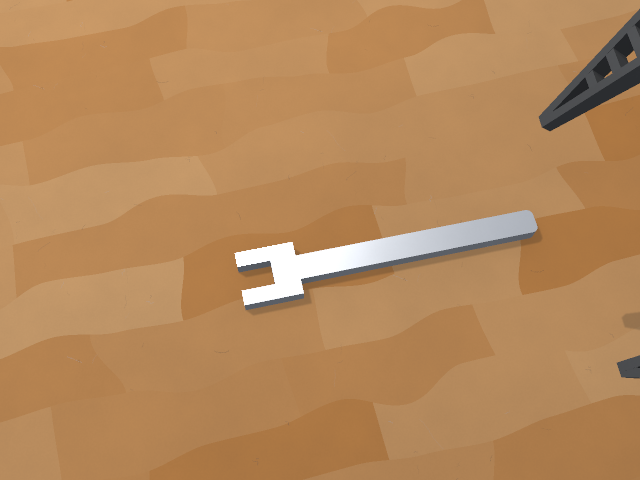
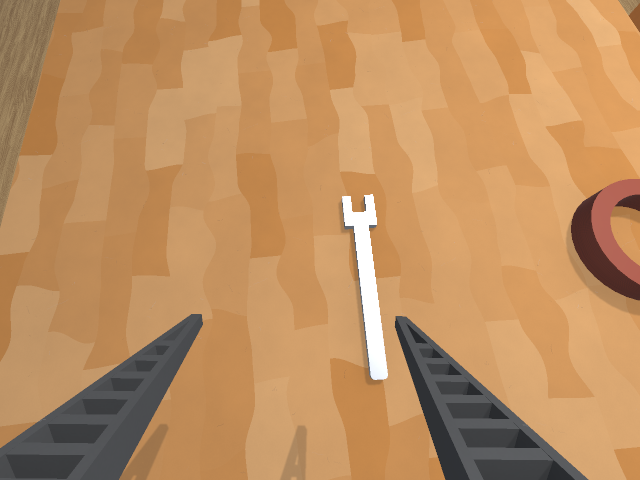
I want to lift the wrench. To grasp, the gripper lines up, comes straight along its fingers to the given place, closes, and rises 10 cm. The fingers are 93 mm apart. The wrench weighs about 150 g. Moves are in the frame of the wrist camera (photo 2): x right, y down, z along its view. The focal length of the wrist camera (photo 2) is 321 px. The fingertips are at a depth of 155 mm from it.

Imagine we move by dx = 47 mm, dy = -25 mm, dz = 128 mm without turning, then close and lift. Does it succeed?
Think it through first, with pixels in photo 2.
Open fingertips: (309, 255) and (415, 256)
Their height above the table: 7 mm
Way in: clear.
The fingers overlap it by 3 mm from their tips.
Width at the pads: 13 mm
Once gripped, the pads press on it about 5° from head-on.
Weight: about 150 g
Center of mass: (365, 270)
The pads can hold that.
Answer: Yes.

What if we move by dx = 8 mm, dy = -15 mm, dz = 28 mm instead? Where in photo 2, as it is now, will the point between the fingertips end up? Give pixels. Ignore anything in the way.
(316, 281)

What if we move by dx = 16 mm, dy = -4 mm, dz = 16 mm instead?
(329, 305)

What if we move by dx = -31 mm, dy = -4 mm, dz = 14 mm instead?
(240, 306)

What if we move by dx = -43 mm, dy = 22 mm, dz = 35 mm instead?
(229, 343)
